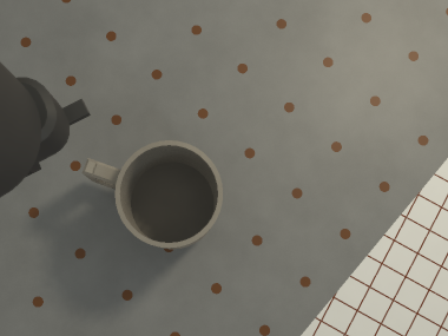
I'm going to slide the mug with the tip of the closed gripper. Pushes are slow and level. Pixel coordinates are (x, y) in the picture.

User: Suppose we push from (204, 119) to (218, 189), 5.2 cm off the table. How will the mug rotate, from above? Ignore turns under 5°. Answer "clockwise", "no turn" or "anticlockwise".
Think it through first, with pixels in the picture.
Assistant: In the picture, it goes mostly down.
The center of mass is at (163, 197).
The push's line passes right of the center of mass.
Pushing down, right of the center of mass, turns it clockwise.
Answer: clockwise
